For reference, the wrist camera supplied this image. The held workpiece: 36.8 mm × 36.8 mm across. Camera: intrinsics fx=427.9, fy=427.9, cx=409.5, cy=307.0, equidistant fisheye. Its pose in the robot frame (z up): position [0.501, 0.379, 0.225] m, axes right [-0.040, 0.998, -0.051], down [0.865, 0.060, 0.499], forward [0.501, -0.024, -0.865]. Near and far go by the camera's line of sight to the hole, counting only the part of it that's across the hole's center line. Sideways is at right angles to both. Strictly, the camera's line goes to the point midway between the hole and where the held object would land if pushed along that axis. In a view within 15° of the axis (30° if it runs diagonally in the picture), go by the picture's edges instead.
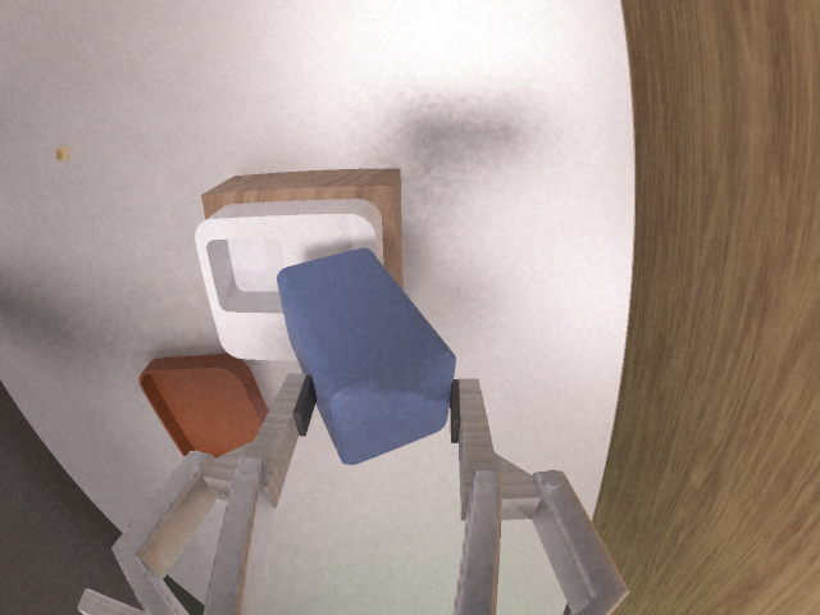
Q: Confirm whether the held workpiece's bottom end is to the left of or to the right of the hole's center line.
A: Right
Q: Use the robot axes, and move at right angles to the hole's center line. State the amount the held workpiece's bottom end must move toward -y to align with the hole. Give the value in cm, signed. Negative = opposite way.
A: 4.34
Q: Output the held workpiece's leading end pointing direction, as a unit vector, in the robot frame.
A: [-0.14, -0.50, -0.86]
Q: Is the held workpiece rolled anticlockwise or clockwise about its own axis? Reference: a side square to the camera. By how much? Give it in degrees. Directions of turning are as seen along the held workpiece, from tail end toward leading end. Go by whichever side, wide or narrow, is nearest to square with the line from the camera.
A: 18° clockwise
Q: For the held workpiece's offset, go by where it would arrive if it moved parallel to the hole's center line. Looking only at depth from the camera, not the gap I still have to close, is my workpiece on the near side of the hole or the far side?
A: It's on the near side.
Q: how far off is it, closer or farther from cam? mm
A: closer, 29.1 mm
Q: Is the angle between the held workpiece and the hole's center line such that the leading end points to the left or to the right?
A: Left
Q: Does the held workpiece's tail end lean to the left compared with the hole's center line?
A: No
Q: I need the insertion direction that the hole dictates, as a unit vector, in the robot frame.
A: [0.00, 0.00, -1.00]
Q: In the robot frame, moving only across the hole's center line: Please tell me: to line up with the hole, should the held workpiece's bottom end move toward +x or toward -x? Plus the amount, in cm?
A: 0.51 cm +x
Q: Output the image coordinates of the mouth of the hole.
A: (247, 277)
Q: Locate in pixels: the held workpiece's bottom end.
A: (328, 296)
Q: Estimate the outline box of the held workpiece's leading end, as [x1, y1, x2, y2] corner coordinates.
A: [277, 247, 371, 341]
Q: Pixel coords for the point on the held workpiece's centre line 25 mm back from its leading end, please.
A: (351, 337)
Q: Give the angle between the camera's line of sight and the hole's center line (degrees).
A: 35
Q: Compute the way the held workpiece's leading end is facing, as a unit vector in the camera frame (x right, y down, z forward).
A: [-0.45, -0.57, 0.68]
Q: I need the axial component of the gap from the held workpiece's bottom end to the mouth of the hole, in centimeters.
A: 2.26
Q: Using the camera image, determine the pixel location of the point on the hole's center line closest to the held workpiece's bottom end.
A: (227, 301)
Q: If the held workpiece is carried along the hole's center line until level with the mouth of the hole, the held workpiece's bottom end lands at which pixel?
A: (339, 271)
